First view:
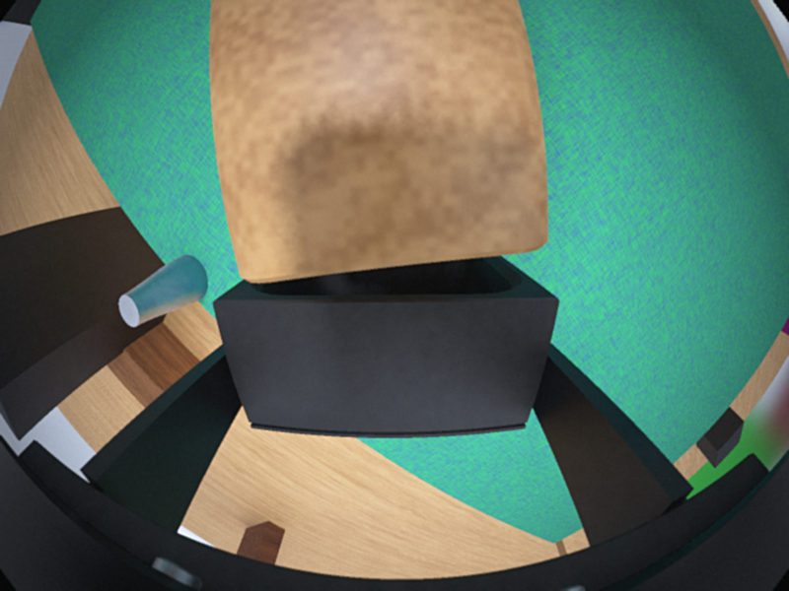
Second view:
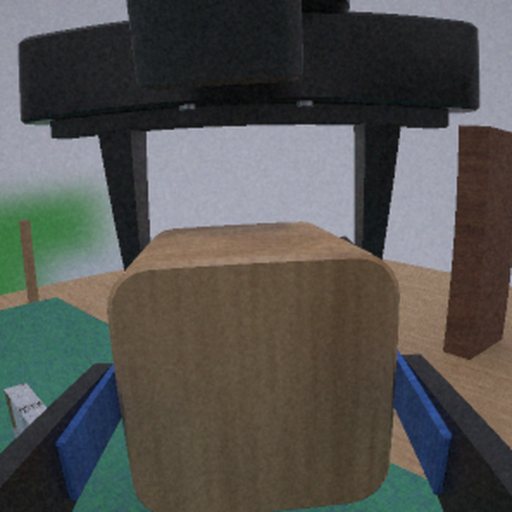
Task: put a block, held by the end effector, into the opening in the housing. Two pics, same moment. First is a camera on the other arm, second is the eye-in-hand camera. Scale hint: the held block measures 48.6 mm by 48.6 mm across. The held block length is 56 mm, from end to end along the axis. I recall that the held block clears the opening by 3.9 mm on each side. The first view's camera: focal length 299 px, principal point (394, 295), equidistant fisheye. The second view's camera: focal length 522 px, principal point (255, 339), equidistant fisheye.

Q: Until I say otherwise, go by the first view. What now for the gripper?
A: Tilt the block's back end 6° to the right, pivoting on its leading end. Move the block 18 mm further from the camera. Then push it straight in.
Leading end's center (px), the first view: (392, 234)
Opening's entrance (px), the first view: (386, 255)
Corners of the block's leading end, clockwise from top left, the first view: (231, 287), (312, 231), (474, 212), (558, 250)
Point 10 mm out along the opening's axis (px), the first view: (386, 218)
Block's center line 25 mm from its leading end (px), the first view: (377, 113)
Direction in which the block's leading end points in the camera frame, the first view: [0.12, 0.92, 0.37]
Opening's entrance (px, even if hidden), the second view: (252, 364)
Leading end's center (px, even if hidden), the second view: (241, 314)
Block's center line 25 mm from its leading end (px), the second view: (248, 343)
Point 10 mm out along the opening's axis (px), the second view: (250, 378)
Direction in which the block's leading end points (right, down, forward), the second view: [-0.08, -0.31, 0.95]
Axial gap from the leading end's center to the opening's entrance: 9 mm
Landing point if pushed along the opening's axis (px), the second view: (243, 305)
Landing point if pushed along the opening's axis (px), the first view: (393, 274)
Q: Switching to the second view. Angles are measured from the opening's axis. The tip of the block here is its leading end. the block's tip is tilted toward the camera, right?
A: no
